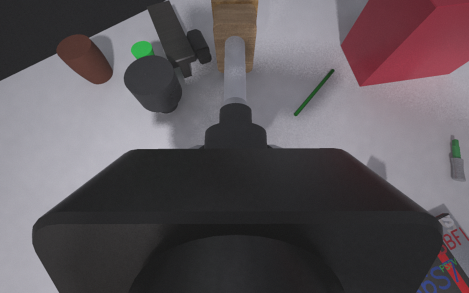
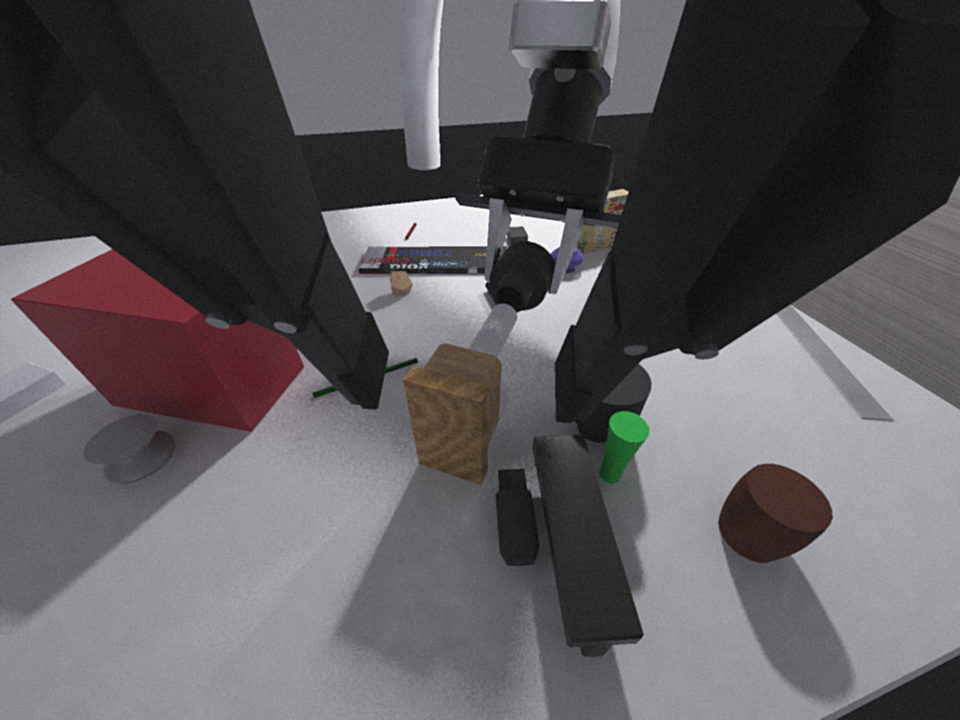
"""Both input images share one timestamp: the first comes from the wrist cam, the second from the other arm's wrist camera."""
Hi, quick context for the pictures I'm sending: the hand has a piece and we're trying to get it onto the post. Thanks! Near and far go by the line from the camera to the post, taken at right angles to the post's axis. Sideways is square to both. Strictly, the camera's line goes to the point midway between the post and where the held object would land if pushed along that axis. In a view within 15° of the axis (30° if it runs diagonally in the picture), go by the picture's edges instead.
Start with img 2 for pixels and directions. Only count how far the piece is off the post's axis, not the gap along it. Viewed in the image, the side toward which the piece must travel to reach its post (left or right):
Right
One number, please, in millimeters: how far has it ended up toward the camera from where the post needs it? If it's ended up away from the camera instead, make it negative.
+5.8 mm
